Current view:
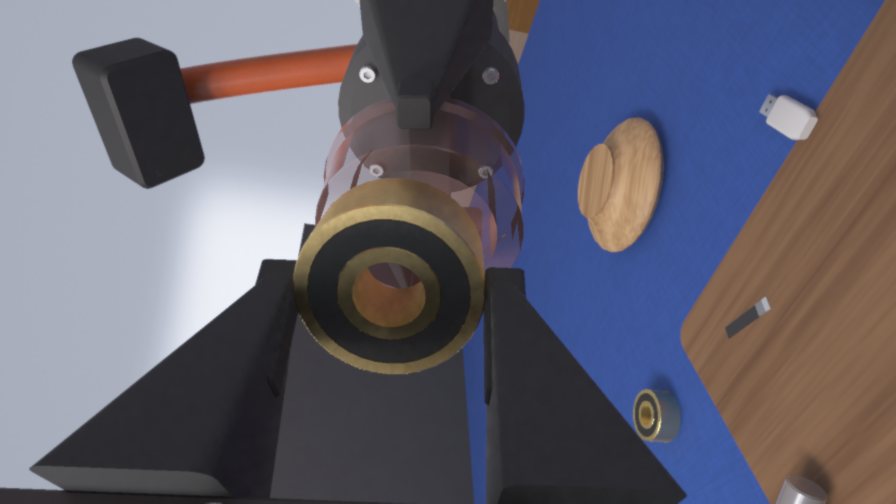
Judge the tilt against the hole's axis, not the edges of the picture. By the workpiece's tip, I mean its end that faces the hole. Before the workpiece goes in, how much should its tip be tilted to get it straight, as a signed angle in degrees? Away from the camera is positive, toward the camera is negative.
-16°
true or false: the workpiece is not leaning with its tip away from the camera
false
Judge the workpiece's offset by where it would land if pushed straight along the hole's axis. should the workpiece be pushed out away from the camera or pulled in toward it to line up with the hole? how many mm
pushed out away from the camera, 4.8 mm
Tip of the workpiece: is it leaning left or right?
Right.
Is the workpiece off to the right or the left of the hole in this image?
The left
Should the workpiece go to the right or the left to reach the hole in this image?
The right
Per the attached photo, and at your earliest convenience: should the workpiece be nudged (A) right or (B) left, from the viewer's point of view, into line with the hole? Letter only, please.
A
